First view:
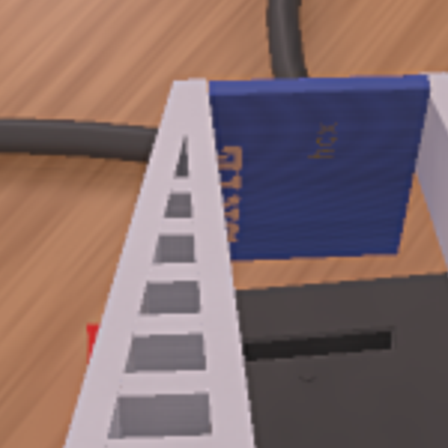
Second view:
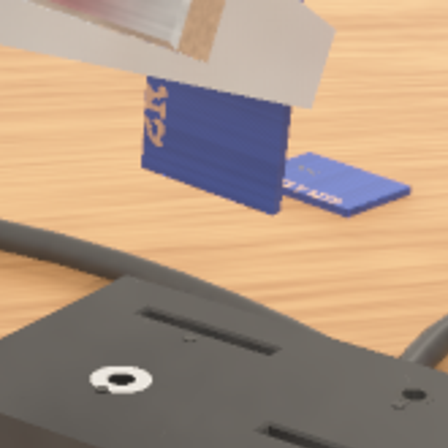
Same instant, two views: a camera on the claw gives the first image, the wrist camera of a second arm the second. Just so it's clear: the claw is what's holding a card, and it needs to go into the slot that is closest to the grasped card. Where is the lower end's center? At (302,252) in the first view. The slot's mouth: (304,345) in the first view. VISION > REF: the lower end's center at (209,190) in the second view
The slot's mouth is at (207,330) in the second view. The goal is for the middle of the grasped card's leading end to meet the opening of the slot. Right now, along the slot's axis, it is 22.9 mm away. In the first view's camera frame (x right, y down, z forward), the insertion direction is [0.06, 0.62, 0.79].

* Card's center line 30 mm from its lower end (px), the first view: (319,96)
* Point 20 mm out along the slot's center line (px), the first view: (302,264)
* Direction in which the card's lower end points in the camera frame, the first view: [-0.01, 0.61, 0.79]
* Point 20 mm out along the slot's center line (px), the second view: (210,208)
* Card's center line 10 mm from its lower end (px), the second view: (215,126)
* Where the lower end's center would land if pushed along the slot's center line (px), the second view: (206,330)
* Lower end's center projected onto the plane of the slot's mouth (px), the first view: (304,346)
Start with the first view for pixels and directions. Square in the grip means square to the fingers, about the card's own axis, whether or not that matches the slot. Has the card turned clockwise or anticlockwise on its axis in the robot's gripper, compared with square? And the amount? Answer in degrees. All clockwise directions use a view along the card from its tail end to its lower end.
0°
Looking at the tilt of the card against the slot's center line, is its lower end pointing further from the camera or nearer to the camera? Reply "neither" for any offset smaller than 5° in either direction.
neither
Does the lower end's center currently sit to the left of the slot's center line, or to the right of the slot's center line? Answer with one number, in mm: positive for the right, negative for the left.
-0.1
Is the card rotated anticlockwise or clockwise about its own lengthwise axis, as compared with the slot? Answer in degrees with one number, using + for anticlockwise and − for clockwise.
0
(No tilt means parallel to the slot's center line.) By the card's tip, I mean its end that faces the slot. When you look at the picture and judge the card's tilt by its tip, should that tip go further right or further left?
The tip should go further right.
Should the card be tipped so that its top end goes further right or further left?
left
